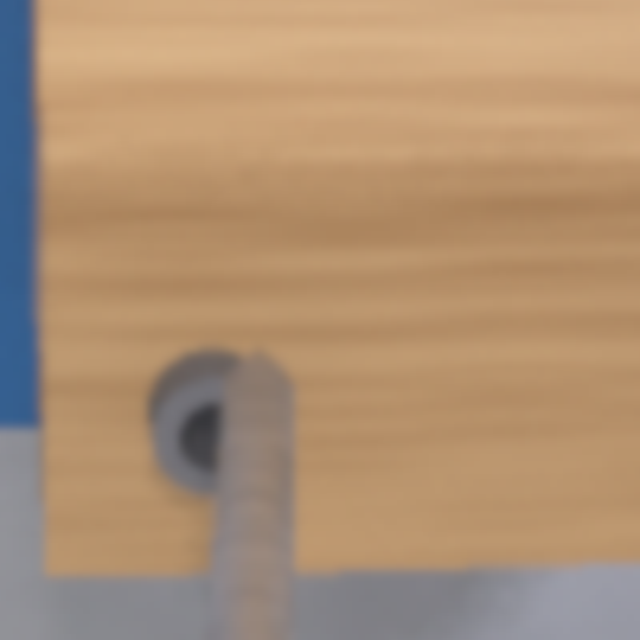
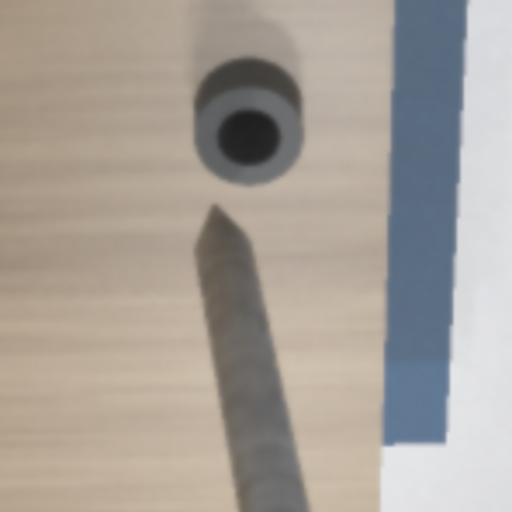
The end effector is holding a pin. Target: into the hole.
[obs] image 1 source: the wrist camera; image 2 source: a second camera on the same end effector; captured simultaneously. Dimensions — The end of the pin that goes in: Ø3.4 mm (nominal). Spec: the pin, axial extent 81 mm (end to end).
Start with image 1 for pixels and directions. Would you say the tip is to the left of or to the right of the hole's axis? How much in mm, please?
3.0 mm right
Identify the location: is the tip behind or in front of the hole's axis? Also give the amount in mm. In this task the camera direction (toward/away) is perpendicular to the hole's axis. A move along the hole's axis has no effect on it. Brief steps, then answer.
Image 1: tip at (259, 353), hole at (216, 438)
Image 2: tip at (214, 207), hole at (248, 137)
Let g be the gap along the axis, d the offset away from image 1's camera, and s the offset to the right in image 1
s ≈ 3.0 mm
In image 1 it looks -3.7 mm out along the axis: 0.4 g + 0.92 d - 0.03 s = -3.7
In image 2 it looks 4.2 mm out along the axis: 0.46 g - 0.87 d + 0.19 s = 4.2
Solving: g = 0.3 mm, d = -4.0 mm
Answer: 4.0 mm in front
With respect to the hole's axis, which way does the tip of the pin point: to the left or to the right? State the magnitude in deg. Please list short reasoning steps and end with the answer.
Tip at (259, 353)
30 mm back along its center line: (249, 627)
If it were straight, that would be at (326, 626)
The difference has a component of 75.5 px to the left
At about 25.21 px/mm, that's 75.5 / 25.21 = 3.0 mm
Its rear end leans asin(3.0 / 30) = 6° that way, so its tip points to the right
Answer: 6° right
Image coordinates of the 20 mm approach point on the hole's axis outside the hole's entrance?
(249, 616)
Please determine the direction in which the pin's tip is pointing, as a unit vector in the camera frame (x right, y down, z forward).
[0.10, -0.35, 0.93]
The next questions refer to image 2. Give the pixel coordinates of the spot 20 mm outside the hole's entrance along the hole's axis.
(251, 319)
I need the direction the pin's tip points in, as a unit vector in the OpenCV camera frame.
[-0.10, -0.56, 0.82]
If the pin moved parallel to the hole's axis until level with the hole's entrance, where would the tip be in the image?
(214, 206)
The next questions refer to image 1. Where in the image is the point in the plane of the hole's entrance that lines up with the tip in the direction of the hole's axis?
(259, 352)
